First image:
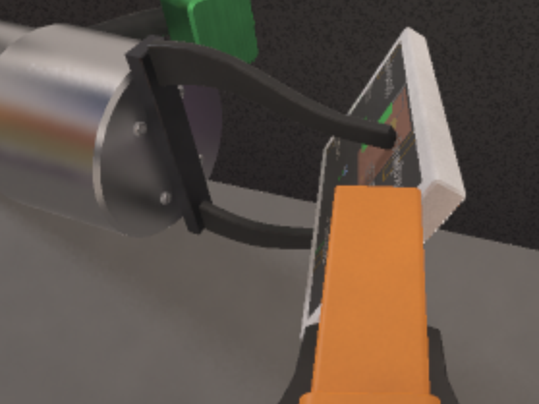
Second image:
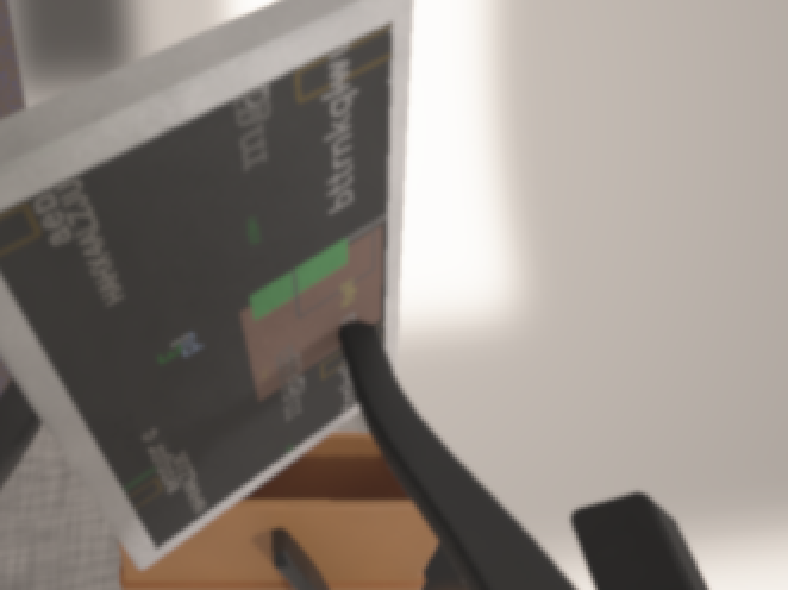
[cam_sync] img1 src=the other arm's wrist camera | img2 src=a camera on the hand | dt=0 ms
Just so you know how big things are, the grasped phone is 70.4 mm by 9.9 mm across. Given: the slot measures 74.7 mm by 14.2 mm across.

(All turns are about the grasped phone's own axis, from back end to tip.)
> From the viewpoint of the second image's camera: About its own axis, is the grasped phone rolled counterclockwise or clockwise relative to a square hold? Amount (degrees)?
Counterclockwise, 31.0°

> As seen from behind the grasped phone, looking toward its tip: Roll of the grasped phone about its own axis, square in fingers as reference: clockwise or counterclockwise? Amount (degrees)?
Counterclockwise, 31.0°
